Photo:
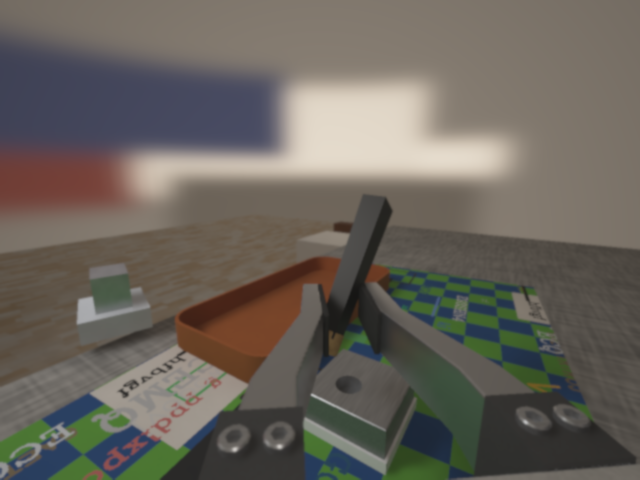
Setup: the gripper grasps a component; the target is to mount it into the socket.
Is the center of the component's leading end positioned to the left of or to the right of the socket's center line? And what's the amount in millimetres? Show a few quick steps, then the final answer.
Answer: Tip at (324, 351), socket at (348, 384)
Gap along the axis ≈ 29.4 mm
Pushed straight in, it lands at (323, 406)
Its miss has a component of 24.6 px to the left
Scale that way ≈ 1.99 px/mm
Offset = 24.6 / 1.99 = 12.4 mm
Final answer: 12.4 mm left
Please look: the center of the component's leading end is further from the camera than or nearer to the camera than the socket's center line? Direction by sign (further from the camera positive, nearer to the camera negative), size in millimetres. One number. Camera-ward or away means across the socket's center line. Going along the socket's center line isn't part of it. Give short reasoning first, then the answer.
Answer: Tip at (324, 351), socket at (348, 384)
Gap along the axis ≈ 29.4 mm
Pushed straight in, it lands at (323, 406)
Its miss has a component of 23.5 px nearer to the camera
Scale that way ≈ 1.43 px/mm
Offset = 23.5 / 1.43 = 16.4 mm
Final answer: -16.4
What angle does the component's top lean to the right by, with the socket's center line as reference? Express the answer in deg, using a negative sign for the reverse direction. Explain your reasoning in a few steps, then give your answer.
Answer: Tip at (324, 351)
50 mm back along its center line: (360, 251)
If it were straight, that would be at (325, 245)
The difference has a component of 36.0 px to the right
At about 2.19 px/mm, that's 36.0 / 2.19 = 16.4 mm
Its top leans asin(16.4 / 50) = 19° that way, so its tip points to the left
Final answer: +19
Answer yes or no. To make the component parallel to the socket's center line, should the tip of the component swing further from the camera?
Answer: Yes
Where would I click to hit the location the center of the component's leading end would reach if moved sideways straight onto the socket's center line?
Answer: (350, 333)
